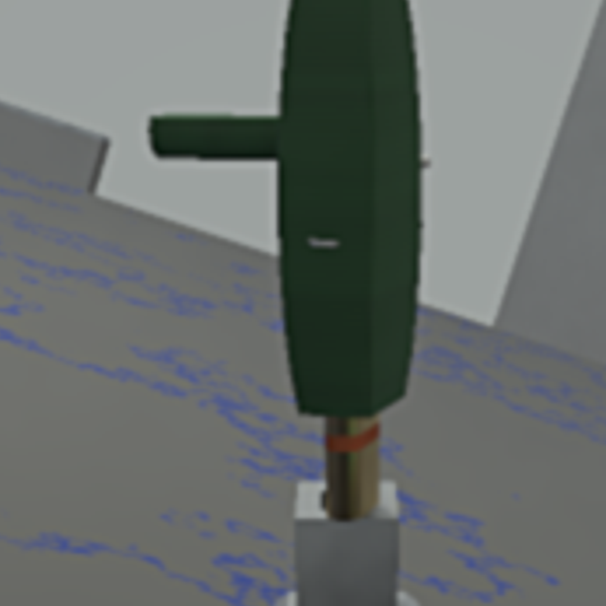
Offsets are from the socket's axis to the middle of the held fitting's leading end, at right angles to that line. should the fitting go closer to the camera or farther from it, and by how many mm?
farther from the camera, 3 mm
